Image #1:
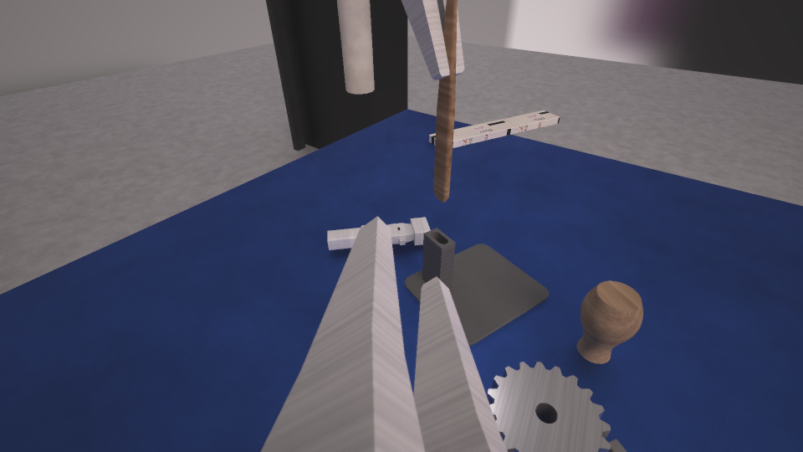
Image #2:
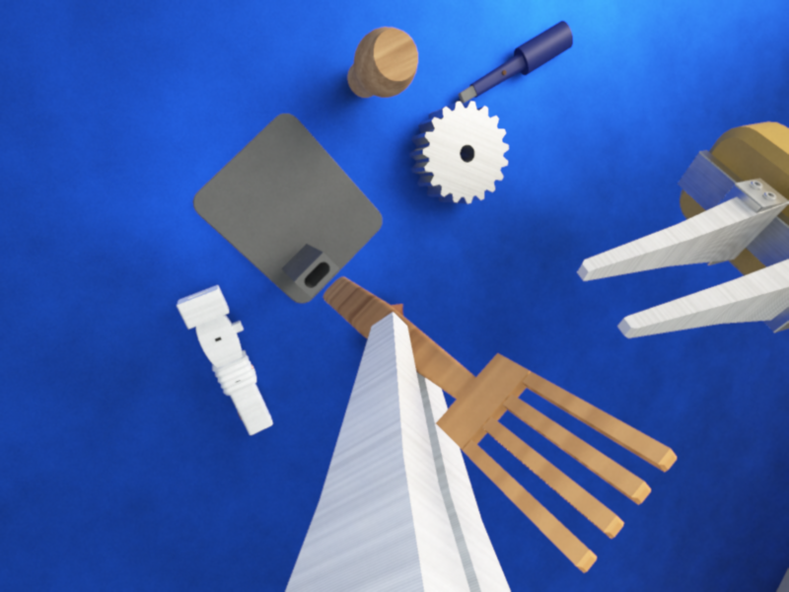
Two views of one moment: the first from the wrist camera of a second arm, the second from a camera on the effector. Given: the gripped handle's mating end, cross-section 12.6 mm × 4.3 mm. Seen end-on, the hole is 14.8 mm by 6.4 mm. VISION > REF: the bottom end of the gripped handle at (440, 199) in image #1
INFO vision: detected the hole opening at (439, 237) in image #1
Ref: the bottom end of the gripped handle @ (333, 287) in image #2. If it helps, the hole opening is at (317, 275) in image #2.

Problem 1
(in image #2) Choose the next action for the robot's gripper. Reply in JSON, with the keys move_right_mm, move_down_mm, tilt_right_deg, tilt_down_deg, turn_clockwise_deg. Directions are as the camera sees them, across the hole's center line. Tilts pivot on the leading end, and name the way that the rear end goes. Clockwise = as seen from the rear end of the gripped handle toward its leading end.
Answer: {"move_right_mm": -0.2, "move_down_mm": -0.5, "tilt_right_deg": 0, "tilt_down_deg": 0, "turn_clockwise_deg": 0}
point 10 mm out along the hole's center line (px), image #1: (440, 225)
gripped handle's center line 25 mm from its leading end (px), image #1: (442, 162)
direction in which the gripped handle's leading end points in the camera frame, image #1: [0.01, 0.81, 0.58]
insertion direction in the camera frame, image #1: [0.01, 0.81, 0.58]
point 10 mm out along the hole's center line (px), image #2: (321, 278)
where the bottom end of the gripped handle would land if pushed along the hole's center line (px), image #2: (317, 275)
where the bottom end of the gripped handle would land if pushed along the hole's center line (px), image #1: (438, 237)
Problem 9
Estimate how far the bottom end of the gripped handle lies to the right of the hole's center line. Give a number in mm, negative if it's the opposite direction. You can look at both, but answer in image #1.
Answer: -0.5
